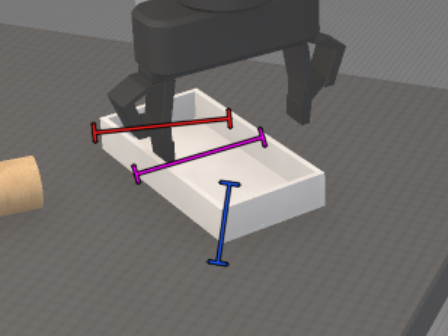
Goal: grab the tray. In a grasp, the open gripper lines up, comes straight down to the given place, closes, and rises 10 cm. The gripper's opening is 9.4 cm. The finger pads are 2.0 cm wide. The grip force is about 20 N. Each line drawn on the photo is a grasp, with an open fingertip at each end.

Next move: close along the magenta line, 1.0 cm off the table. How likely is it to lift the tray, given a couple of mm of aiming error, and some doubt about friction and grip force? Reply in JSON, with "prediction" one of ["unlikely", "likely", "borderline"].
{"prediction": "likely"}
